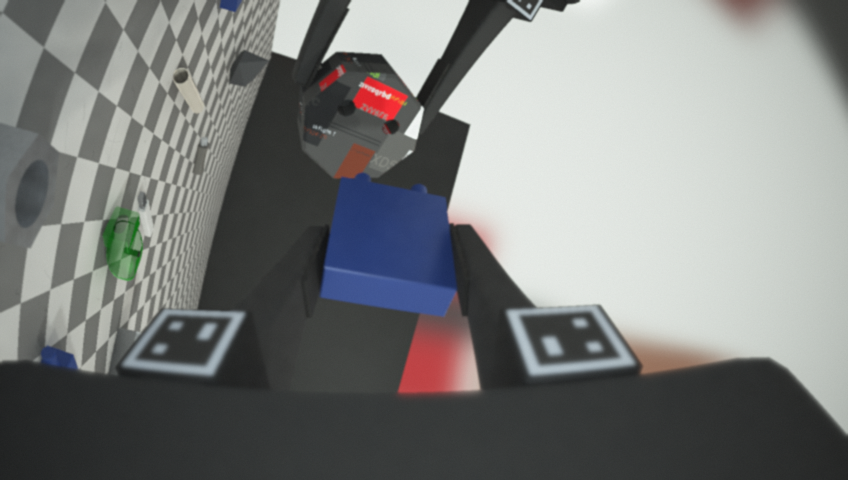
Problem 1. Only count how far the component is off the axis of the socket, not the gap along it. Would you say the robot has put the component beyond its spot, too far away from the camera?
Yes
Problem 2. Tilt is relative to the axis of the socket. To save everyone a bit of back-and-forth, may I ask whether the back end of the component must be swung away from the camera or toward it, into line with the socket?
Away
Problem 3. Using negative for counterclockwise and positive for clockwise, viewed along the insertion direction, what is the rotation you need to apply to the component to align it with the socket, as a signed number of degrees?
+19°
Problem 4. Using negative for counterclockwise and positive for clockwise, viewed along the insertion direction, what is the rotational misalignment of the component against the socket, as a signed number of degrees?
-19°
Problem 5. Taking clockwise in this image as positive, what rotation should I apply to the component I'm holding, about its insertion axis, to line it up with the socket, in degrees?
+19°
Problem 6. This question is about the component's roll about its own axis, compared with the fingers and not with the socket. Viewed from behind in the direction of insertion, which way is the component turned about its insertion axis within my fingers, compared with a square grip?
Clockwise
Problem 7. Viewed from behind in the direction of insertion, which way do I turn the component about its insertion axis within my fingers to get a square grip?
Anticlockwise
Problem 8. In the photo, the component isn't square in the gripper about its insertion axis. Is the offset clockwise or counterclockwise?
Clockwise
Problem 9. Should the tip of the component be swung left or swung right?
It should be swung left.
